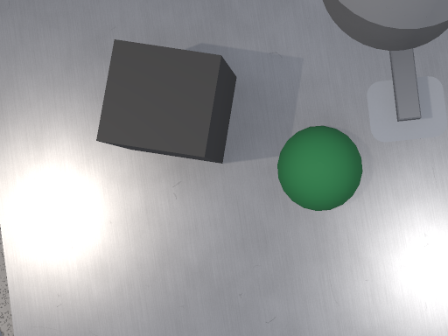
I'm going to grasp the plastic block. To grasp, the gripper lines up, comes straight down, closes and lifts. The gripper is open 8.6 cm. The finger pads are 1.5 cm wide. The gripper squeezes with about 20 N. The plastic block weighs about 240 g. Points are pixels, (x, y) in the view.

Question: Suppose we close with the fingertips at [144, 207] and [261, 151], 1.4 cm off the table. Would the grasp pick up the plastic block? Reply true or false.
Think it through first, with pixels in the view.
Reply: Way in: clear.
The fingers overlap it by 5.3 cm from their tips.
They meet a corner or a slope.
That's too steep for friction to hold.
Answer: false
